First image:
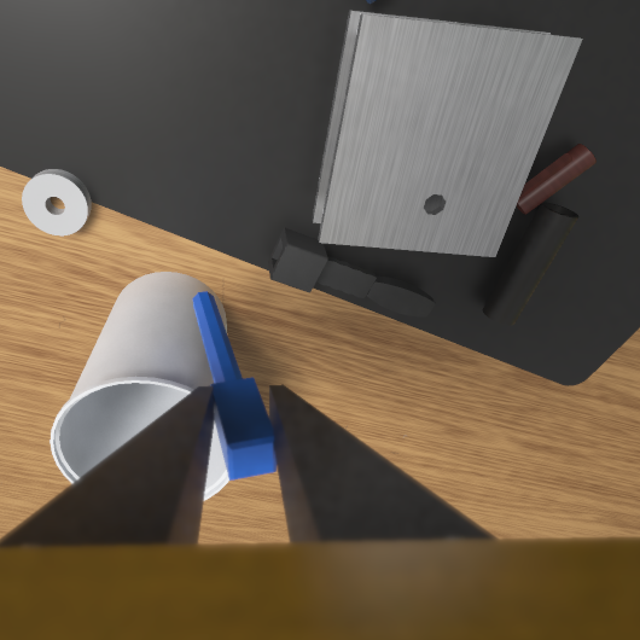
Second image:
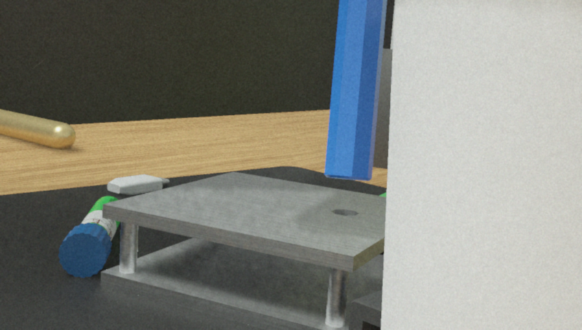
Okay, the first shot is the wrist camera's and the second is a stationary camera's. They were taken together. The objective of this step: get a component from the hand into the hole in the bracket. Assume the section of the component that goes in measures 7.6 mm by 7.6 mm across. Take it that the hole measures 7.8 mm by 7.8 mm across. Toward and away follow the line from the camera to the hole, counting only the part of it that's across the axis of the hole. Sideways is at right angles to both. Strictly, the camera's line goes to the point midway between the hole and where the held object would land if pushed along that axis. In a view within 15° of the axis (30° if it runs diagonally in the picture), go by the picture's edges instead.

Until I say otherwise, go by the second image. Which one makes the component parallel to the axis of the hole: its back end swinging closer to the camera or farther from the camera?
Closer

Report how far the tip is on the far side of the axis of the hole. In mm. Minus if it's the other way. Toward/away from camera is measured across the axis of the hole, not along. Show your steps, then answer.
The second image: tip at (347, 179), hole at (344, 212)
The first image: tip at (203, 300), hole at (434, 204)
Let g be the gap along the axis, d the offset away from the second image's camera, and s the offset to the right in the second image
s ≈ 0.0 mm
In the second image it looks 5.7 mm out along the axis: 0.97 g + 0.23 d = 5.7
In the first image it looks -78.5 mm across the axis (right is positive): 0.87 d - 0.5 s = -78.5
Solving: g = 27.3 mm, d = -90.2 mm
So: -90.2
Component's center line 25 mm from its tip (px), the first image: (214, 336)
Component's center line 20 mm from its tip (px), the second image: (357, 62)
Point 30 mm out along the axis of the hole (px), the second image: (353, 113)
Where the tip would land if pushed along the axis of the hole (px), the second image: (335, 329)
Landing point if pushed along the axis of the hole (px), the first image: (206, 266)

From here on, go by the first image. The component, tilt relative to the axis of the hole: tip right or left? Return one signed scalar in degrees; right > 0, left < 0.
-11

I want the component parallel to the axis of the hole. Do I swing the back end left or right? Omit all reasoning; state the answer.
Left
